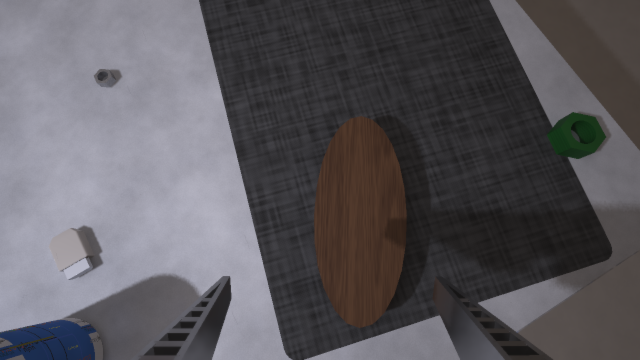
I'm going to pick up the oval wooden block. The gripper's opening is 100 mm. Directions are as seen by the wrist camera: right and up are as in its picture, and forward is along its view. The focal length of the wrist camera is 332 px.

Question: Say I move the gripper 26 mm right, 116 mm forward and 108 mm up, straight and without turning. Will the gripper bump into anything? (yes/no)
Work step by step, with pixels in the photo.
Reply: Path of the gripper's tip: (332, 287) to (358, 114)
Height above the table: 146 mm to 60 mm
Nothing is in the way.
Answer: no
